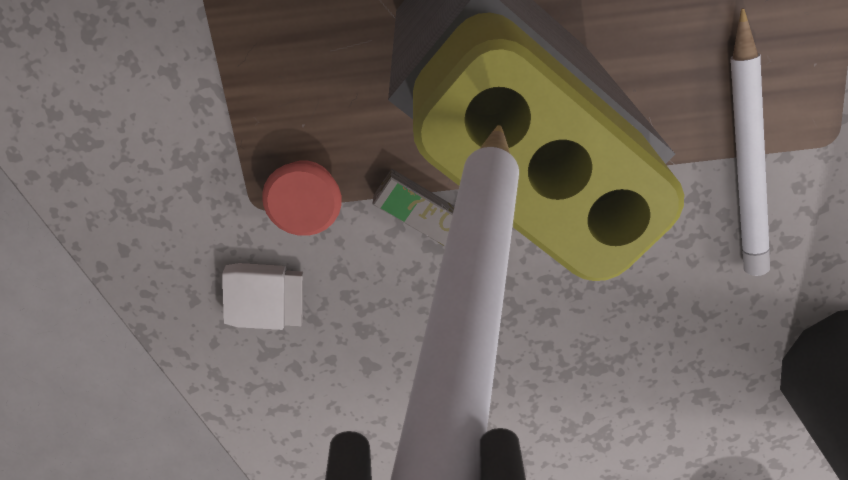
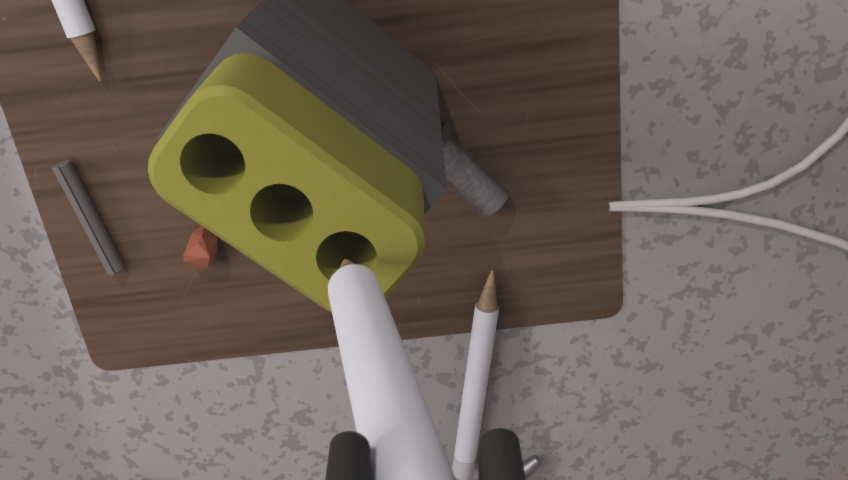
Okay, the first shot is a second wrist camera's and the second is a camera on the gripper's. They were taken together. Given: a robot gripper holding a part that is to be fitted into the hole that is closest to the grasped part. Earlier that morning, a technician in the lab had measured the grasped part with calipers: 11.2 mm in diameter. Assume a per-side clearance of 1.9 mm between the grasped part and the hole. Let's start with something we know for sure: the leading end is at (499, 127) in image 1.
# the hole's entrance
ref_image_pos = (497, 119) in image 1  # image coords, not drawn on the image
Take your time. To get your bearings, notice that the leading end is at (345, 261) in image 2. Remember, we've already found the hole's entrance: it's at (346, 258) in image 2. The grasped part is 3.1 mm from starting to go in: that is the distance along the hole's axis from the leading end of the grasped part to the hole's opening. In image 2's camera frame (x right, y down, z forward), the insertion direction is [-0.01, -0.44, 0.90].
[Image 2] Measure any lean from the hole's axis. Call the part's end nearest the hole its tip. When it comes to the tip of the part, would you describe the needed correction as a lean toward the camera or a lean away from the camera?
Toward
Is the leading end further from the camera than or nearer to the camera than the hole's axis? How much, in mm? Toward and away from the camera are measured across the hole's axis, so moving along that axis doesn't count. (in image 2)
nearer, 0.9 mm
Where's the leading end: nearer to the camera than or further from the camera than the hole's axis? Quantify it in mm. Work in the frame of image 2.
nearer, 0.9 mm
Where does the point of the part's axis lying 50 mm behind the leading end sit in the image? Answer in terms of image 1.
(475, 259)
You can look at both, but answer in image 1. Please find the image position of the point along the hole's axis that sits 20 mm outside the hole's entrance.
(506, 149)
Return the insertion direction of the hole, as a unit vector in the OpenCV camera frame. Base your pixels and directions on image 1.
[-0.01, -0.44, 0.90]
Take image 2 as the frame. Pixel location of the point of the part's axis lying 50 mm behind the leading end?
(370, 345)
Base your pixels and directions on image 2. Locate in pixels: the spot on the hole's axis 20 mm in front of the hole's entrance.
(340, 300)
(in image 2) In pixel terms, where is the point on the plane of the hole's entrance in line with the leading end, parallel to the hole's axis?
(346, 255)
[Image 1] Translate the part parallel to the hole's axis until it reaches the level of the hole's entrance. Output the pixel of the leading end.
(497, 123)
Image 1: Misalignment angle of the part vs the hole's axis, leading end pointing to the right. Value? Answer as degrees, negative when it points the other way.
+12
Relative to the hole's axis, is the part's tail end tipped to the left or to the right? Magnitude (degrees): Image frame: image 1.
left, 12°
